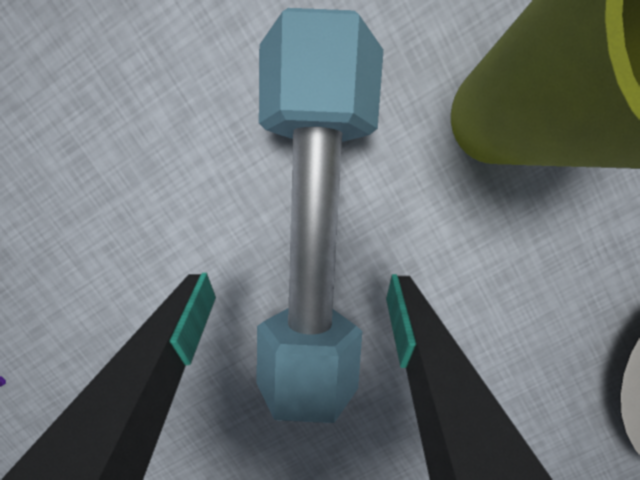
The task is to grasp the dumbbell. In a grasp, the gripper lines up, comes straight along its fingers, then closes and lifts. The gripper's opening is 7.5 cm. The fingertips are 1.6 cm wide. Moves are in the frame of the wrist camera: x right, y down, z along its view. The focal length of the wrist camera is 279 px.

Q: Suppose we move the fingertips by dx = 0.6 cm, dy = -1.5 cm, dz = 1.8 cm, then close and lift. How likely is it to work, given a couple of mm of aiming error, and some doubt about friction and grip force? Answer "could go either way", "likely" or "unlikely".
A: could go either way

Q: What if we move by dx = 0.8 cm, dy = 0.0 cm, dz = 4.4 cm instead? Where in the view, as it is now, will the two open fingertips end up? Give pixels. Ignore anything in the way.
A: [254, 272] and [383, 273]

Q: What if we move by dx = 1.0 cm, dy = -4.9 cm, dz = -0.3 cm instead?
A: [234, 169] and [415, 169]

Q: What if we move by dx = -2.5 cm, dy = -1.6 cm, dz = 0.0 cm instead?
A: [154, 246] and [330, 247]

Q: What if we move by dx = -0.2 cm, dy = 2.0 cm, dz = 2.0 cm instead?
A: [224, 318] and [375, 320]
